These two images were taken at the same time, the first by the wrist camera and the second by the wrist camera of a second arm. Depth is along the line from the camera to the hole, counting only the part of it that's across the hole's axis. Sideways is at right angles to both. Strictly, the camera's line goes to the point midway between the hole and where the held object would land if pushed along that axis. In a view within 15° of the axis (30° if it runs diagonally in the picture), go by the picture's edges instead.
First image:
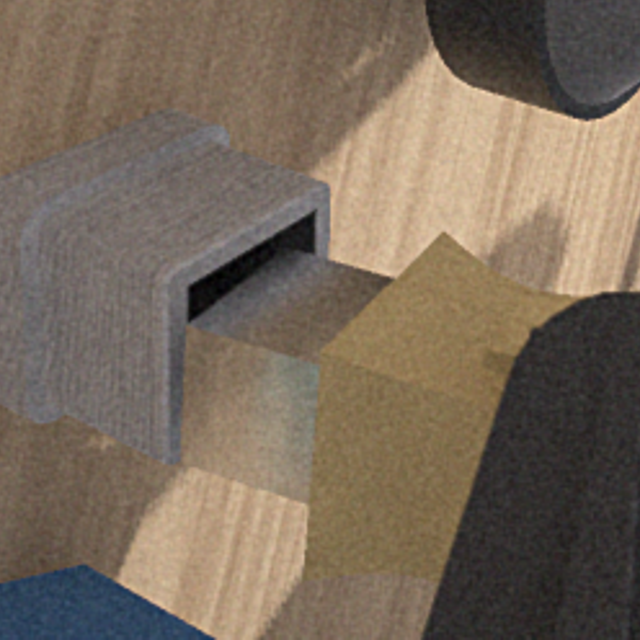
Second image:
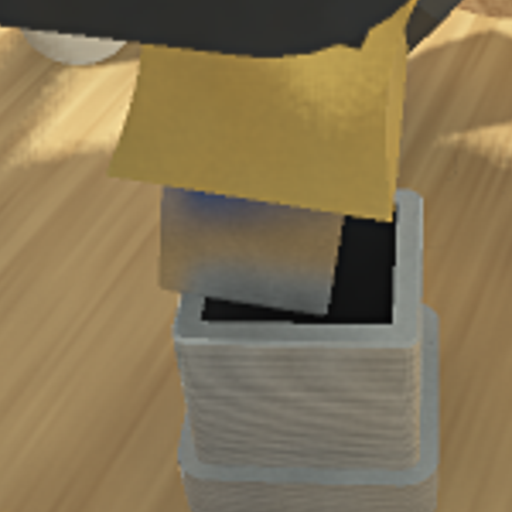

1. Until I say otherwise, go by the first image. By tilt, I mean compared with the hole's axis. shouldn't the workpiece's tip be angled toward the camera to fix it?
no
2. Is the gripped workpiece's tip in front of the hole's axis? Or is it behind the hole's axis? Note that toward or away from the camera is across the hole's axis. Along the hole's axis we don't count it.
in front
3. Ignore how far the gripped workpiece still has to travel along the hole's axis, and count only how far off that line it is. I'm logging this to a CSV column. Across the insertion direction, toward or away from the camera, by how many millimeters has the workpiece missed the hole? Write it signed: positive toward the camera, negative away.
3
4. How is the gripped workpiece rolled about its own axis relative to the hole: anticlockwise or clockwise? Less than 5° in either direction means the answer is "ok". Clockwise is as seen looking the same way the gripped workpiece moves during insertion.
ok
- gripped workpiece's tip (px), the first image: [232, 348]
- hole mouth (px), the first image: [255, 317]
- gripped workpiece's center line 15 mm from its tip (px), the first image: [356, 386]
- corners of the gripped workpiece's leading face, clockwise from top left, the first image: [186, 325], [280, 251], [272, 369], [179, 455]
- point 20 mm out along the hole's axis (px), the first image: [397, 378]
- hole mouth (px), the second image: [303, 259]
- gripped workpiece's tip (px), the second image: [254, 248]
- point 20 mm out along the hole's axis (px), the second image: [290, 91]
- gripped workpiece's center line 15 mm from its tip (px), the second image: [267, 130]
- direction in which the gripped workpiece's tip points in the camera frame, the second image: [-0.13, 0.75, 0.65]
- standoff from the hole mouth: 2 mm
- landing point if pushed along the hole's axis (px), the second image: [255, 261]
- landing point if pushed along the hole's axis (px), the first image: [220, 343]
